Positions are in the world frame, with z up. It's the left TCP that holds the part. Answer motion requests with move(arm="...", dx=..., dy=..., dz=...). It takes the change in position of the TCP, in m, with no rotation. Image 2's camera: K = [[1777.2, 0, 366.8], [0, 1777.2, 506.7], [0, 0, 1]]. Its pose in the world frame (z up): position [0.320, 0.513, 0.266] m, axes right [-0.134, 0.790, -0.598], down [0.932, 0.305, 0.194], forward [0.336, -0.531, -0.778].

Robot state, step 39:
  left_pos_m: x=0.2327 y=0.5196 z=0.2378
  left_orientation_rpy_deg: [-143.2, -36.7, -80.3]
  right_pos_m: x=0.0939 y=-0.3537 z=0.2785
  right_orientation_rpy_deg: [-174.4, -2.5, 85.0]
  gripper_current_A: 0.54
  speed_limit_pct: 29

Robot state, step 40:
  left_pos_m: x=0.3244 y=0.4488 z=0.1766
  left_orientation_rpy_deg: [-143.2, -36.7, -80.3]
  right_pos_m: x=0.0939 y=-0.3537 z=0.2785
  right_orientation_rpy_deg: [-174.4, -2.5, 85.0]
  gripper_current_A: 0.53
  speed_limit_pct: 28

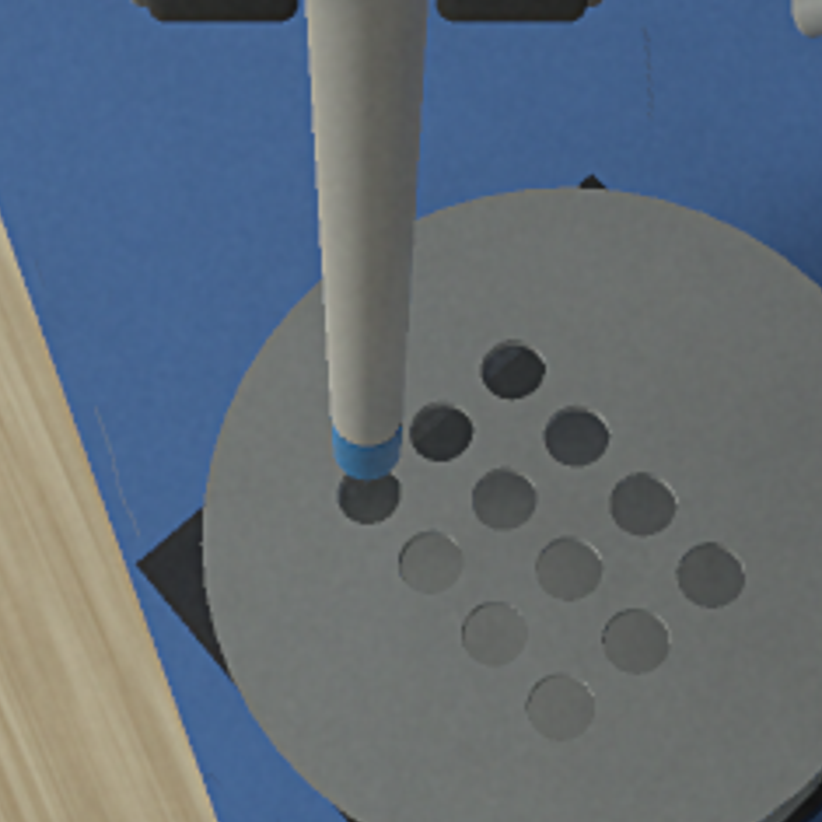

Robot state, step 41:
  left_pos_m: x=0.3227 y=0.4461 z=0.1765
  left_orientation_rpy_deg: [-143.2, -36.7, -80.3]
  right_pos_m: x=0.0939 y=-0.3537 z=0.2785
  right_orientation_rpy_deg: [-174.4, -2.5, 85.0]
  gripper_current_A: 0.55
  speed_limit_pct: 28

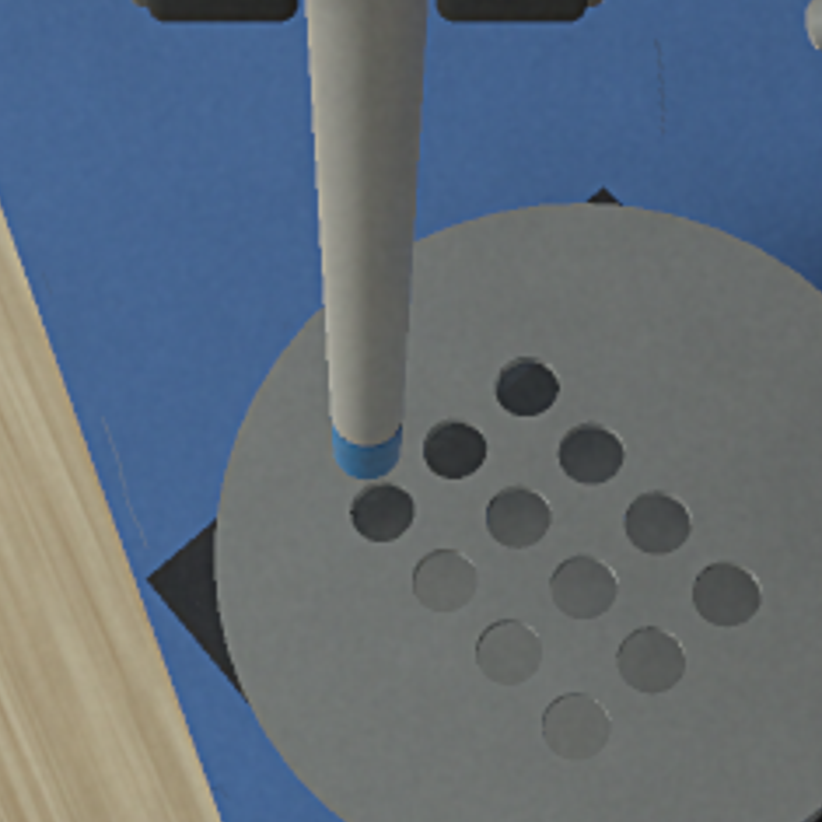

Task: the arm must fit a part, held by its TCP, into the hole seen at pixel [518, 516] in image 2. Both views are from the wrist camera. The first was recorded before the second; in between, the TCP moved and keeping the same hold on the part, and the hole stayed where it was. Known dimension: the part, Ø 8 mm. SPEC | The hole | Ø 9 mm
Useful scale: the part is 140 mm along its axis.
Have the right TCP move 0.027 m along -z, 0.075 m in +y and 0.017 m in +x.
move(arm="right", dx=0.0170, dy=0.0750, dz=-0.0270)

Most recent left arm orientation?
[-143.2, -36.7, -80.3]

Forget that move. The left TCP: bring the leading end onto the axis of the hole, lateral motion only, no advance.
move(arm="left", dx=-0.0044, dy=0.0120, dz=-0.0076)
